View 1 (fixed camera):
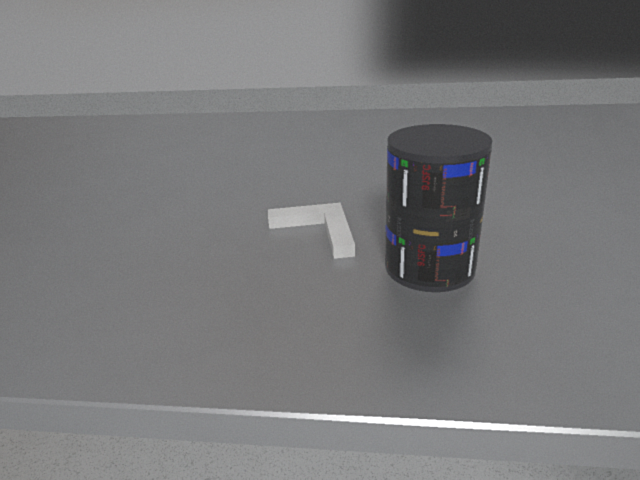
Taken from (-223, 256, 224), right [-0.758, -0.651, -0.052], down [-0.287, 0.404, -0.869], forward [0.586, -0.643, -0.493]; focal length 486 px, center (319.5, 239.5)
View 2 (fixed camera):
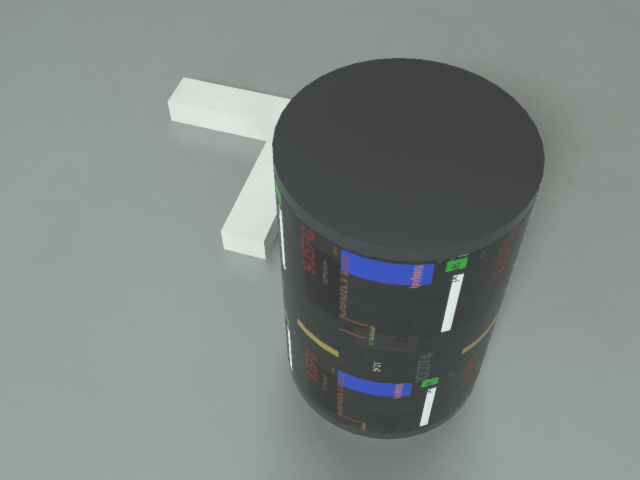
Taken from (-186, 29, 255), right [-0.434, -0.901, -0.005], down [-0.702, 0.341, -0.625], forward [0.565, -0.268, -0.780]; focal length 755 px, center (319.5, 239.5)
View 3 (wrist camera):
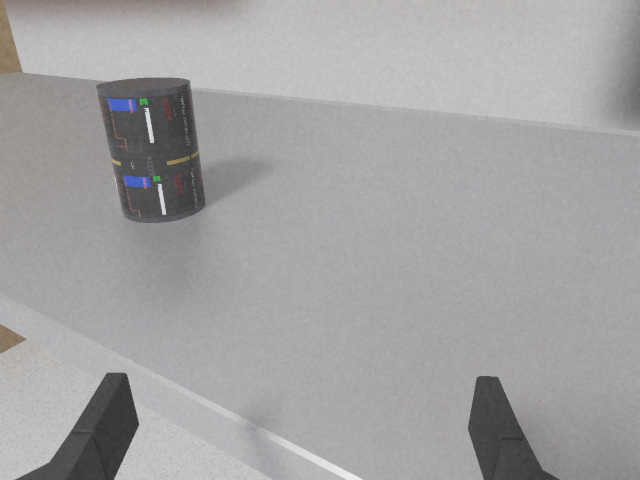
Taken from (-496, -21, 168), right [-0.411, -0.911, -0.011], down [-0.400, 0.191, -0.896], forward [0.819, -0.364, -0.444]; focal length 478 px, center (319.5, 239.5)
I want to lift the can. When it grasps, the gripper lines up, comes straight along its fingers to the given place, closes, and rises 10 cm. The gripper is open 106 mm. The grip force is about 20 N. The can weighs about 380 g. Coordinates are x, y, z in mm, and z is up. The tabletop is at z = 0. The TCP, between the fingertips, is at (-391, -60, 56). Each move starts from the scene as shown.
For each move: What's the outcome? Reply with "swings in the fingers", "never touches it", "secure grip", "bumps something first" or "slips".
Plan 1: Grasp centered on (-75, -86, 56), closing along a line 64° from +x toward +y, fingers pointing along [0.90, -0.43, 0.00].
bumps something first
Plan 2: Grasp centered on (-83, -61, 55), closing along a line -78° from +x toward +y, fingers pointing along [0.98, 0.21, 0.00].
slips
